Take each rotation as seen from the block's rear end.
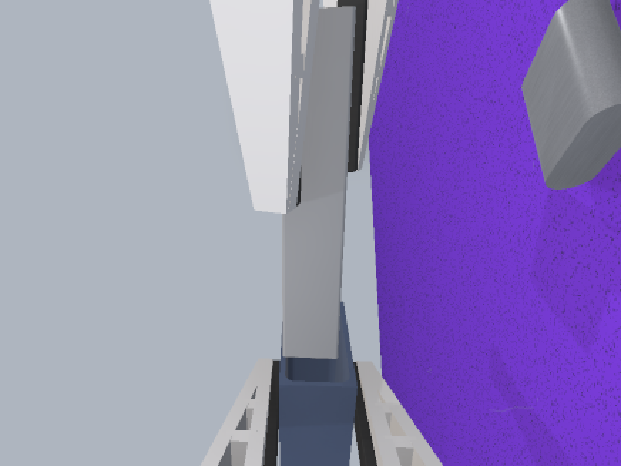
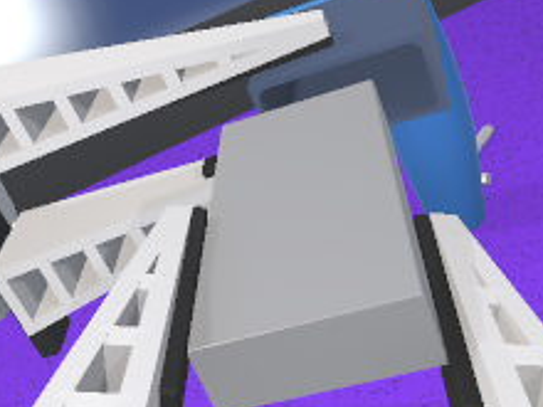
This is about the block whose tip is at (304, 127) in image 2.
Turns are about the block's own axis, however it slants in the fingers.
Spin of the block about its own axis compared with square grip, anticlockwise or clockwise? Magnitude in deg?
21 degrees anticlockwise
